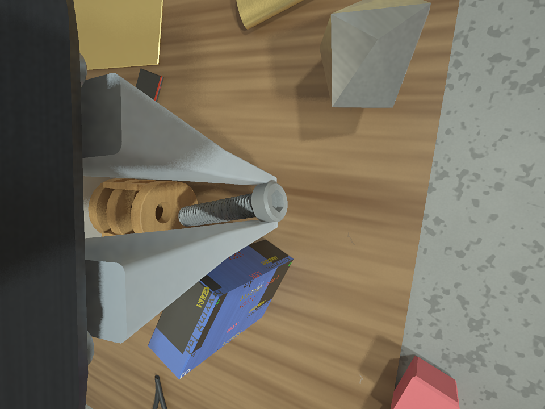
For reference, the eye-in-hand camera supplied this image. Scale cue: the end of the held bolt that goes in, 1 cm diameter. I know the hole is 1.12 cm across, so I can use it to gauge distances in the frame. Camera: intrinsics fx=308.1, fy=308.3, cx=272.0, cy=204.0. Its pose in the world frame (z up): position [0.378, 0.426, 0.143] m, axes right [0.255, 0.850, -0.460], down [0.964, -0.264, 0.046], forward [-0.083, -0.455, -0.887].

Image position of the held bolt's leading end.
x=186, y=216

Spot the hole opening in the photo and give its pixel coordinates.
x=163, y=212

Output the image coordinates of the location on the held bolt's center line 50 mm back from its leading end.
x=270, y=202

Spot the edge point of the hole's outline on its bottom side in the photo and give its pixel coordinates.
x=162, y=223

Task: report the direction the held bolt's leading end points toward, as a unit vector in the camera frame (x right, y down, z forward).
[-0.81, 0.13, 0.57]

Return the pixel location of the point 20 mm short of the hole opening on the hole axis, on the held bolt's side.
x=194, y=216

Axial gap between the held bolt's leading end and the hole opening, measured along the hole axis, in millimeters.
15.9 mm

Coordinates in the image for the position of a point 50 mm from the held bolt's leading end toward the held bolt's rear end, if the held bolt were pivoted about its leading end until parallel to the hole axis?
x=279, y=228

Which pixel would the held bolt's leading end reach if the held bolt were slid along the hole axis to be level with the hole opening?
x=162, y=213

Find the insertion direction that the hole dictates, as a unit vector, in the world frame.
[-0.34, -0.94, 0.00]

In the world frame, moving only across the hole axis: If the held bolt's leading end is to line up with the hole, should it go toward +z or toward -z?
-z

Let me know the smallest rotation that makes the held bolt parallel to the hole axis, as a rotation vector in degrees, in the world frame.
[-7, 2, -13]

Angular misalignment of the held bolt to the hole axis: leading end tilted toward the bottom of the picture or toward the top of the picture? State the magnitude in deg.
Down, 11°

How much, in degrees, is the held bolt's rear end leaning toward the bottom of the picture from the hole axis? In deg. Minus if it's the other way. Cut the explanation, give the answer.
-11

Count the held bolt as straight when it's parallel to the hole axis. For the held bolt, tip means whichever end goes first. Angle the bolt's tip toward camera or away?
toward

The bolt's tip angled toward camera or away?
away

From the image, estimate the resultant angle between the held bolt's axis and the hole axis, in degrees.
15°
